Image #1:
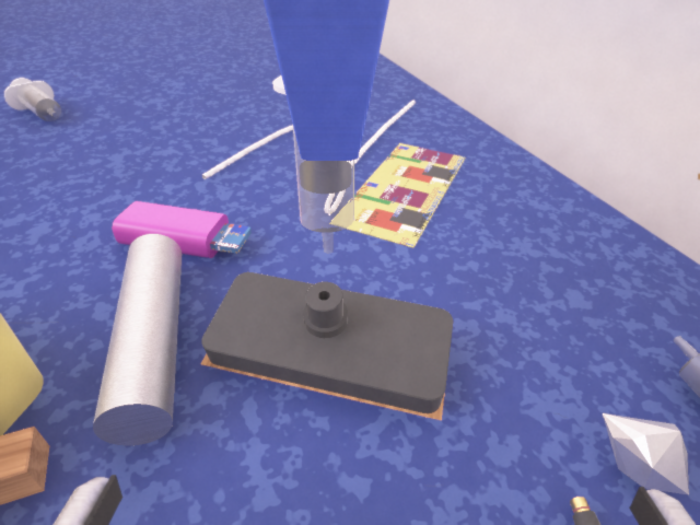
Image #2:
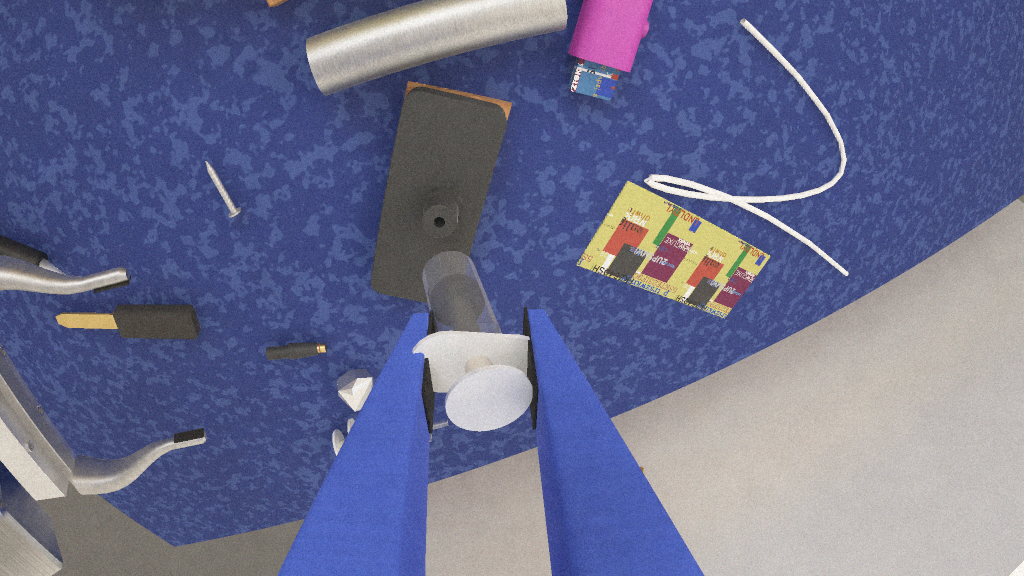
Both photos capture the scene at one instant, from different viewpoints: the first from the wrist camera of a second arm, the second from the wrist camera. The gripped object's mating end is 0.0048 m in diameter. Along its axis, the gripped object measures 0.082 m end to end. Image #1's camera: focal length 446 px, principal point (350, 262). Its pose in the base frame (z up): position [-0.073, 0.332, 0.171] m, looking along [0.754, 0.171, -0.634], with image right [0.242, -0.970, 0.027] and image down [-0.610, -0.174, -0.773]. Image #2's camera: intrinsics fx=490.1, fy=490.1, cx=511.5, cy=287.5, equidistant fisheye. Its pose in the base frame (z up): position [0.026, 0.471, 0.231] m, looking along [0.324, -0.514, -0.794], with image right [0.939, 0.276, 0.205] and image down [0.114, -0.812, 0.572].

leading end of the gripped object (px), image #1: (328, 250)
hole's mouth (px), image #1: (324, 295)
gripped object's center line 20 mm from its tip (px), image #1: (326, 206)
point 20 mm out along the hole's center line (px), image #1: (321, 264)
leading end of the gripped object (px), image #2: (443, 255)
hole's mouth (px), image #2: (439, 222)
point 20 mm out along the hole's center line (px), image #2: (436, 243)
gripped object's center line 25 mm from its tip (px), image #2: (453, 288)
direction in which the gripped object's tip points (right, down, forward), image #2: [-0.27, -0.54, 0.80]
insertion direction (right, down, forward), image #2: [-0.06, -0.55, 0.83]
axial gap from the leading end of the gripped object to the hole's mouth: 24.9 mm
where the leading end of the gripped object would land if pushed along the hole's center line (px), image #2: (446, 228)
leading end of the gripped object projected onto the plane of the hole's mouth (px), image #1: (331, 290)

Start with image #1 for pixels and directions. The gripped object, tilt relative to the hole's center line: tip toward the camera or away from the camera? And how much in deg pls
toward, 12°

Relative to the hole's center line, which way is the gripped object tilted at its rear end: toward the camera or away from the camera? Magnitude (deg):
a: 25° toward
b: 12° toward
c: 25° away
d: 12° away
d

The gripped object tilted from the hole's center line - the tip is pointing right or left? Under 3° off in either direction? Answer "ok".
ok

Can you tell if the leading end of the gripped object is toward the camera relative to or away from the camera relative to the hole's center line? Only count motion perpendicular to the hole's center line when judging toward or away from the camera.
away

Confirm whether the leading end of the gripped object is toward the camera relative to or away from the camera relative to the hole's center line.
away
